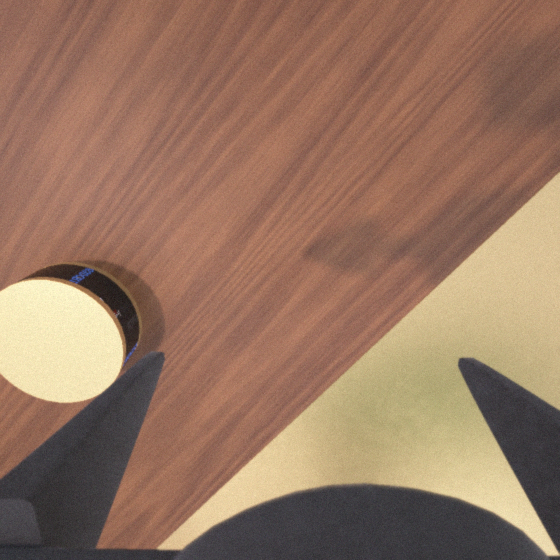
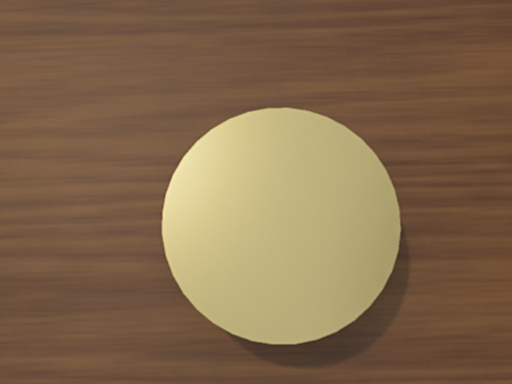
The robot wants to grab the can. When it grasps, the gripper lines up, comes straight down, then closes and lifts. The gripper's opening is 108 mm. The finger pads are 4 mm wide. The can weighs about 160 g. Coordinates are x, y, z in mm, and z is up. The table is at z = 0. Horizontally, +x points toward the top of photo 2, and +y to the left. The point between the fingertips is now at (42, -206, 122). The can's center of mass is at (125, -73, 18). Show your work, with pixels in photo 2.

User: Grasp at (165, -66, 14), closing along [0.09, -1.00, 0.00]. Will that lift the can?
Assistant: Open fingertips: (128, 142) and (394, 117)
Their height above the table: 14 mm
Way in: clear.
The fingers overlap it by 21 mm from their tips.
They meet a corner or a slope.
That's too steep for friction to hold.
Answer: No
